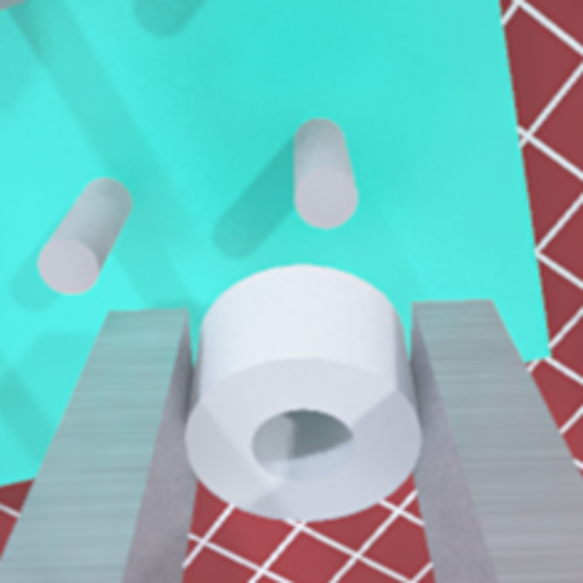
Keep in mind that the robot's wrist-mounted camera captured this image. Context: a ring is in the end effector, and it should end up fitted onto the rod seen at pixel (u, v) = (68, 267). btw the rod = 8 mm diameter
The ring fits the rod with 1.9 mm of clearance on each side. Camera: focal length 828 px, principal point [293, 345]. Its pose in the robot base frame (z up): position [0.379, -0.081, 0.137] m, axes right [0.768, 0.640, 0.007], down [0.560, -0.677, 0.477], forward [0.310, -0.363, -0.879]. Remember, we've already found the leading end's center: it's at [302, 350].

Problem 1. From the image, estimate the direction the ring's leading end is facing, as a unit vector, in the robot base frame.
[-0.12, 0.16, -0.98]
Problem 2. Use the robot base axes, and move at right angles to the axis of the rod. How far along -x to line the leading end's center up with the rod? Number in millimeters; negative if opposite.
28.8
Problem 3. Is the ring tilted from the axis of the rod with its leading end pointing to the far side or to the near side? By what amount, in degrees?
11 degrees to the near side
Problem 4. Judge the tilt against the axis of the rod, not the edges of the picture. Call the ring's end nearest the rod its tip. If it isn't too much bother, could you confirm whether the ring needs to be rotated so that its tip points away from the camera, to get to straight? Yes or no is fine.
Yes
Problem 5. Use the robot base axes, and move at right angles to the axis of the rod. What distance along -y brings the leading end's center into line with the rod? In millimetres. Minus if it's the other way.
13.9
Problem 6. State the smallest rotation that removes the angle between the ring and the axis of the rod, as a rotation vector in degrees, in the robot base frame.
[-9, -7, 0]
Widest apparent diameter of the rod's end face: 62 px
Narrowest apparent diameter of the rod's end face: 53 px
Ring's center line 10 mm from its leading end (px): [302, 404]
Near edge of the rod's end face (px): [73, 240]
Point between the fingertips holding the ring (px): [301, 376]
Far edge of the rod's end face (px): [64, 293]
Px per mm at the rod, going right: 7.7
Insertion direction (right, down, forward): [-0.01, -0.48, 0.88]
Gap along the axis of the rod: 9.1 mm
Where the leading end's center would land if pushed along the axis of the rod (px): [301, 318]
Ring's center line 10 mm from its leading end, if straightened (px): [303, 391]
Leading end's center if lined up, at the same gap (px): [51, 296]
